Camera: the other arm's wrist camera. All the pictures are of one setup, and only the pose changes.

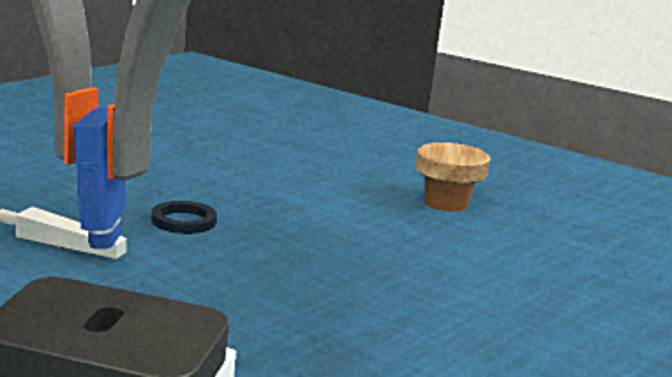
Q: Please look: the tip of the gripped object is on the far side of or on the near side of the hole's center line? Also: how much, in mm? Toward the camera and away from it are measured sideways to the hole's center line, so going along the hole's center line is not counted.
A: Far side, 4.9 mm
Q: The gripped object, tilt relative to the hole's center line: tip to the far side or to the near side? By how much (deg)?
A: Near side, 3°
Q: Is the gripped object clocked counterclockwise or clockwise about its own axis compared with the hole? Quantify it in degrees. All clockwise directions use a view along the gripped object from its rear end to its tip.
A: Counterclockwise, 8°
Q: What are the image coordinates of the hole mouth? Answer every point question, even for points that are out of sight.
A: (103, 319)
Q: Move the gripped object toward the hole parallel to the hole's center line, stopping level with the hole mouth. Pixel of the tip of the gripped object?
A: (103, 311)

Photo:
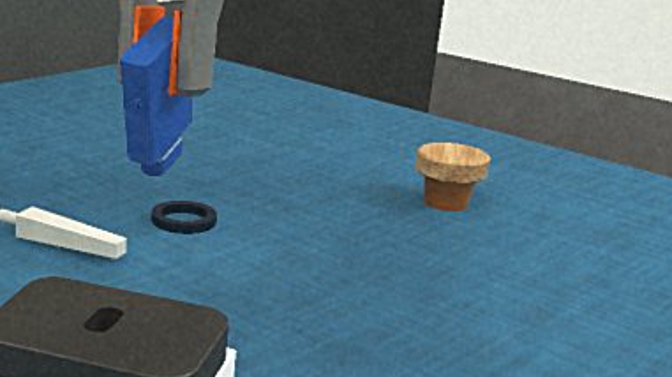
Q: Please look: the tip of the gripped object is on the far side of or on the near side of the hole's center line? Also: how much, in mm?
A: Near side, 5.1 mm
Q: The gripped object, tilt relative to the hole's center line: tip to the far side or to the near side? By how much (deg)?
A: Far side, 18°
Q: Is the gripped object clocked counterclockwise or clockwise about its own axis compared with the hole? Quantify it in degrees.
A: Clockwise, 8°
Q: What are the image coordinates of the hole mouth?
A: (103, 319)
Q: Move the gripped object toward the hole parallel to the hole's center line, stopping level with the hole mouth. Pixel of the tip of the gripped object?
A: (154, 329)

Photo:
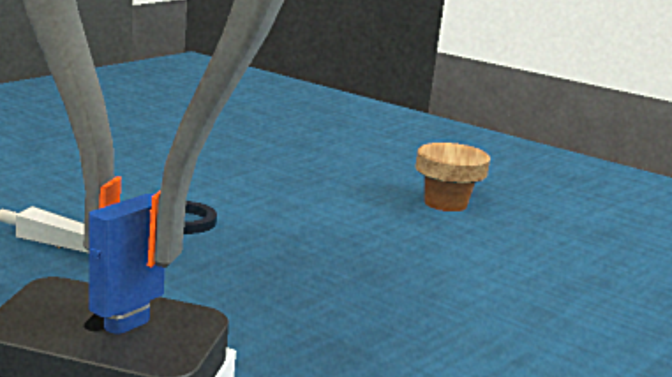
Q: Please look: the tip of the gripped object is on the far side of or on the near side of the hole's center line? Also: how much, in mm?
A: Near side, 2.8 mm
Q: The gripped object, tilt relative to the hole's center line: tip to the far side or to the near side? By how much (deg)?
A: 0°
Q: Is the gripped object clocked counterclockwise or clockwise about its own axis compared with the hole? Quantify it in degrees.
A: Clockwise, 25°
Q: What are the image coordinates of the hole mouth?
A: (103, 319)
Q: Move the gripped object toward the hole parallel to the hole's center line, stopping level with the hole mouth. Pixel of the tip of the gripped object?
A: (126, 324)

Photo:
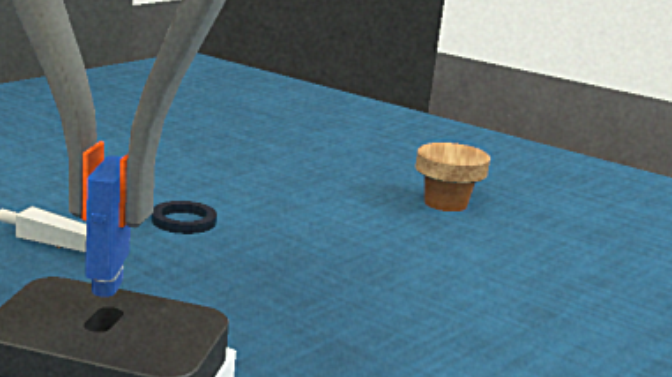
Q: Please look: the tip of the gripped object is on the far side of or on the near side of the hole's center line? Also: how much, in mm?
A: Far side, 6.2 mm
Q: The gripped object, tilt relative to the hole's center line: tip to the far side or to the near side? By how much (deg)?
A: Near side, 1°
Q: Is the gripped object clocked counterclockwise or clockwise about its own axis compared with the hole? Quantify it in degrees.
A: Counterclockwise, 9°
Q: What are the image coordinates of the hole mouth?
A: (103, 319)
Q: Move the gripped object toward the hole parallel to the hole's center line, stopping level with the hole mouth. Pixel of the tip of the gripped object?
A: (106, 309)

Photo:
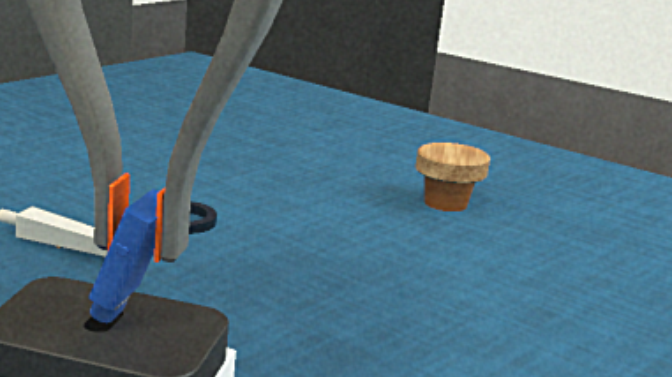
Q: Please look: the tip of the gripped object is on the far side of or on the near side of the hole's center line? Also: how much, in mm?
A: Far side, 2.4 mm
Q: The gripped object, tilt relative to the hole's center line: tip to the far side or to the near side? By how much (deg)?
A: Far side, 4°
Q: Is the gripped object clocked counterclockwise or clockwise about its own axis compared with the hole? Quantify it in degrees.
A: 0°
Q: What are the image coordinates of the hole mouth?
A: (103, 319)
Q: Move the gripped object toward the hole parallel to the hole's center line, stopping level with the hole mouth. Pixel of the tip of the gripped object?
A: (106, 315)
